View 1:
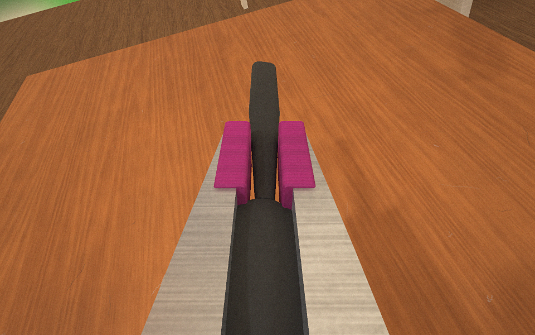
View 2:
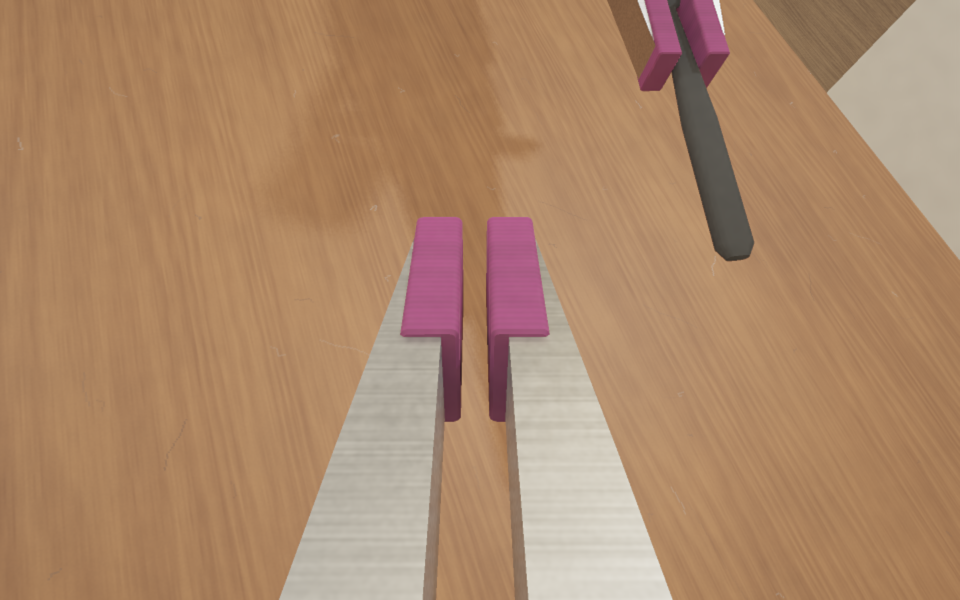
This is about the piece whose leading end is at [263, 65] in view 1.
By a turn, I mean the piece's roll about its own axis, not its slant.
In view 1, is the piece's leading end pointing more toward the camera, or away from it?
away

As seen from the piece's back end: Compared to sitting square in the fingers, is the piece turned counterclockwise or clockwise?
clockwise
